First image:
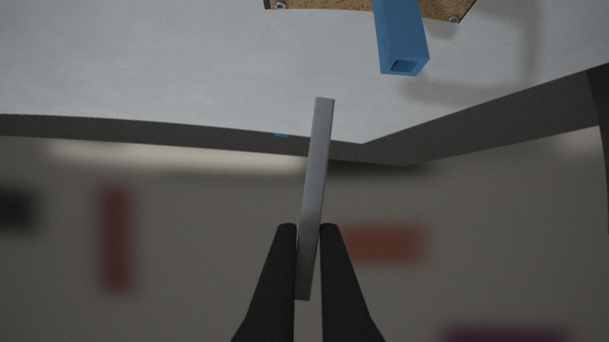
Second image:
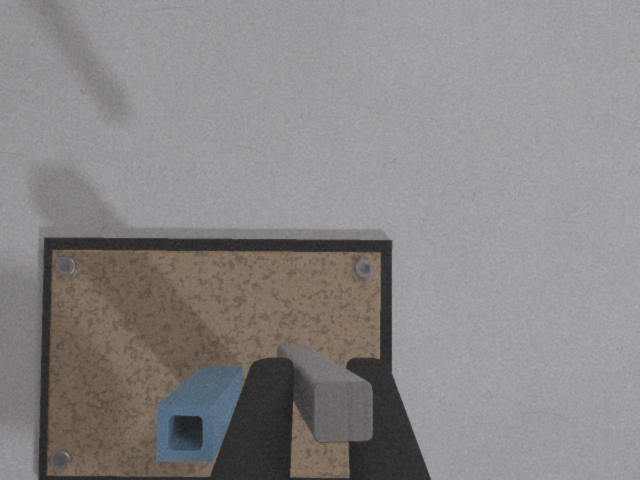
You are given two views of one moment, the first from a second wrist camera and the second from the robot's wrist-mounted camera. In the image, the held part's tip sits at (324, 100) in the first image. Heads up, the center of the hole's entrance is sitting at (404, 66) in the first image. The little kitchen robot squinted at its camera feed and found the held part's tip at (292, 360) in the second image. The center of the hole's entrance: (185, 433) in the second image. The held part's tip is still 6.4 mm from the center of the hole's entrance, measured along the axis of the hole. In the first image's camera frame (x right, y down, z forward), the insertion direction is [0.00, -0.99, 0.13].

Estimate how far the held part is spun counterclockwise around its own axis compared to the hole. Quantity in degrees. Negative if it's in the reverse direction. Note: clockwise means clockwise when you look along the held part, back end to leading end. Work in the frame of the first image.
0
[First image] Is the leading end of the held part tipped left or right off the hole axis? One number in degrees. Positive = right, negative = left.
8
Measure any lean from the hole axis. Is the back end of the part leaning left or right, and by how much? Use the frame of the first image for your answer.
Left, 8°
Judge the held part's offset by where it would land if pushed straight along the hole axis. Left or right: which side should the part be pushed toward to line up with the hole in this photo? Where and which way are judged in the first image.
right
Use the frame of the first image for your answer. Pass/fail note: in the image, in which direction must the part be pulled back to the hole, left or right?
Right
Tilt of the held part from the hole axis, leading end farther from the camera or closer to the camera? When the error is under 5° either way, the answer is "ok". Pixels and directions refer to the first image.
ok
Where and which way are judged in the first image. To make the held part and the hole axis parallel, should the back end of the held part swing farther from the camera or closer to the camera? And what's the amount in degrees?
Closer, 2°
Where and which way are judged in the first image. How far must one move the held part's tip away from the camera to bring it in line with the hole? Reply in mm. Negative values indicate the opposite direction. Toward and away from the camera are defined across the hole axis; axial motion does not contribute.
-12.7
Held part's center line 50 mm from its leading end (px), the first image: (308, 233)
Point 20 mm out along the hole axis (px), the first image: (410, 121)
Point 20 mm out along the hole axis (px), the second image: (165, 457)
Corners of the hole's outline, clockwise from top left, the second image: (168, 415), (202, 416), (202, 450), (167, 450)
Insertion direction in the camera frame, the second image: [0.00, 0.04, 1.00]
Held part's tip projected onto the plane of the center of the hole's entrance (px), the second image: (293, 356)
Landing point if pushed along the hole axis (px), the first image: (324, 85)
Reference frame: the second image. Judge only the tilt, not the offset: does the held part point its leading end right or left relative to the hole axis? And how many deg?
Left, 7°
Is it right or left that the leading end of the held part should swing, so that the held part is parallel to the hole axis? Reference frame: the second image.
Right
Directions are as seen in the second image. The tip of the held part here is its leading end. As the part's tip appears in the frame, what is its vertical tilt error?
Tip tilted down
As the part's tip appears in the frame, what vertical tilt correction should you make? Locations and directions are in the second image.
Tip tilted up
